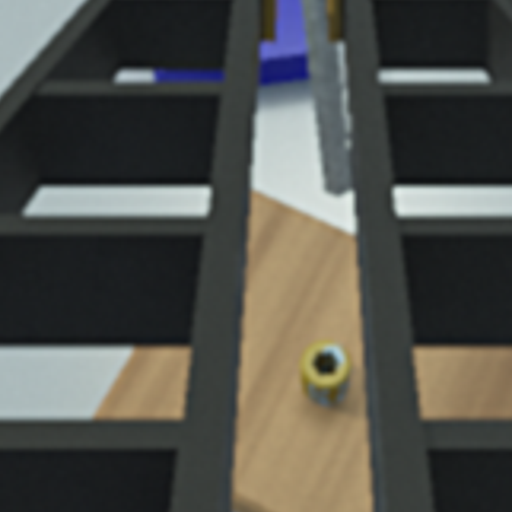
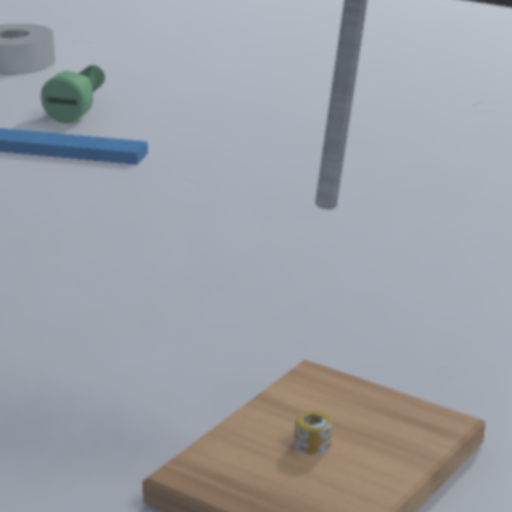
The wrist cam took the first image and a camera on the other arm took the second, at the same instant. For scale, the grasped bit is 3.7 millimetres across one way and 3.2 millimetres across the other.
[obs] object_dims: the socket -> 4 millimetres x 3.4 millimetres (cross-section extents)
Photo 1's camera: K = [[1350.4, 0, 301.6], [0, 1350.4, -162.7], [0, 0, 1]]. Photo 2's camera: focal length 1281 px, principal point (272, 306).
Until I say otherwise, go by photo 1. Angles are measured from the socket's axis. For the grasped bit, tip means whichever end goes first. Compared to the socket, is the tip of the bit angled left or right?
Right.
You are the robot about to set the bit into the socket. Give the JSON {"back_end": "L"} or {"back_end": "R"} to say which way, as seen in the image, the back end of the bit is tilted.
{"back_end": "L"}
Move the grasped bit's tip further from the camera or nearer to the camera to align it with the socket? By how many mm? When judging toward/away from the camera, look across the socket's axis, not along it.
Nearer, 1.4 mm
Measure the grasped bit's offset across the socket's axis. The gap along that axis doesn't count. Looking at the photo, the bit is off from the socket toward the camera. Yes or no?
No
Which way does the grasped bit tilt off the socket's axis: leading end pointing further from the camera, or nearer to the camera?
Nearer
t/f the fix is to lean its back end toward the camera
true
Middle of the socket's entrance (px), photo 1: (325, 363)
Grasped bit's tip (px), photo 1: (338, 186)
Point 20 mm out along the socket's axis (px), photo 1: (327, 291)
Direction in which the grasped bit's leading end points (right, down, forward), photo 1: [0.08, 0.78, 0.62]
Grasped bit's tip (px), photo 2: (325, 206)
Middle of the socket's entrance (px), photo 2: (313, 419)
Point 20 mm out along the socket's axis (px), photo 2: (315, 322)
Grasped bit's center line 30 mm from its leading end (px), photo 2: (352, 25)
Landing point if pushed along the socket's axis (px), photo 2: (320, 422)
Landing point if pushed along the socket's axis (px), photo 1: (332, 353)
